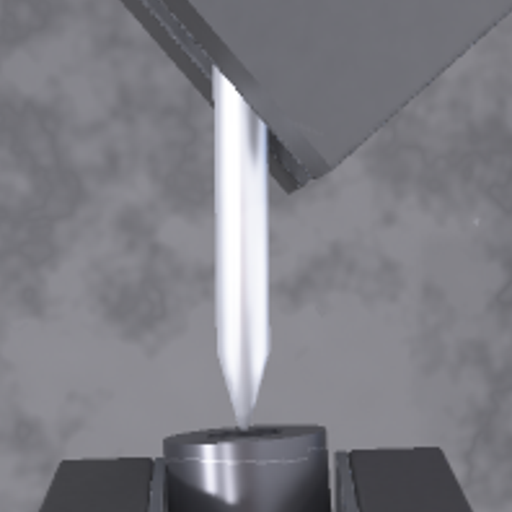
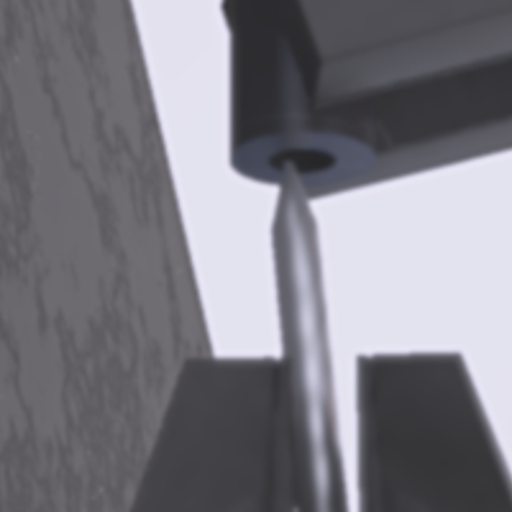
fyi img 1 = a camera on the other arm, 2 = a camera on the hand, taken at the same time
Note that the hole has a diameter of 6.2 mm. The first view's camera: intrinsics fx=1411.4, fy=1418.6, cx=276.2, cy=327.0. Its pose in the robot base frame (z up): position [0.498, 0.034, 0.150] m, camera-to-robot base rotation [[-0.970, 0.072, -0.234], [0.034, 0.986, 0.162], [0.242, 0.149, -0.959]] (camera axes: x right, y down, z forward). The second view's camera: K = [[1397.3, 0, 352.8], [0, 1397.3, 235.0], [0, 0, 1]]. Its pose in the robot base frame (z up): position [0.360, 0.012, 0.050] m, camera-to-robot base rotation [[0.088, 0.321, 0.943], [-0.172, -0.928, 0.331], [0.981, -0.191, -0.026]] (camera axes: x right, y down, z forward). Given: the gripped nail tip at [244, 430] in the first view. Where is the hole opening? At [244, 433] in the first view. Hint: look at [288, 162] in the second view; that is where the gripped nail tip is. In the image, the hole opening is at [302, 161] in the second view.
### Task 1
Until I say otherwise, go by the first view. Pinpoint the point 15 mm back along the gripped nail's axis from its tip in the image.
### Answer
[242, 242]
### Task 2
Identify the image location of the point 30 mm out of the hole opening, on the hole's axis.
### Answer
[218, 53]
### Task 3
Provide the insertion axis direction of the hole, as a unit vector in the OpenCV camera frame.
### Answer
[0.07, 1.00, 0.02]
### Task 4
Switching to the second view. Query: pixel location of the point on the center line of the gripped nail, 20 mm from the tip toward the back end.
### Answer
[309, 379]
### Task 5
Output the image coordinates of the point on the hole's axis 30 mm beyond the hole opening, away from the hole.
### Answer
[309, 501]
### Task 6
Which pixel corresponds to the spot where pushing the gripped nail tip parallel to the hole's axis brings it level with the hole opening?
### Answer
[288, 161]
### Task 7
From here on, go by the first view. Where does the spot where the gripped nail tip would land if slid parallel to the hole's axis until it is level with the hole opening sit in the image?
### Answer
[244, 432]
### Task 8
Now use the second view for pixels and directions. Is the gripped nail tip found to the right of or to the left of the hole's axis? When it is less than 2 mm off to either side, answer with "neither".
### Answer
neither
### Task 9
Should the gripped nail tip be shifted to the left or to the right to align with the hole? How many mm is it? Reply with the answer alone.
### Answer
1.3 mm right
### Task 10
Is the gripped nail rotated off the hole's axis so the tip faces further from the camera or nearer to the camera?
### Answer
Further
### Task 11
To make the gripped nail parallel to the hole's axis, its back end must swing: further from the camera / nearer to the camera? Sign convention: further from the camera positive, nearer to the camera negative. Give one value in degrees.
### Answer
3
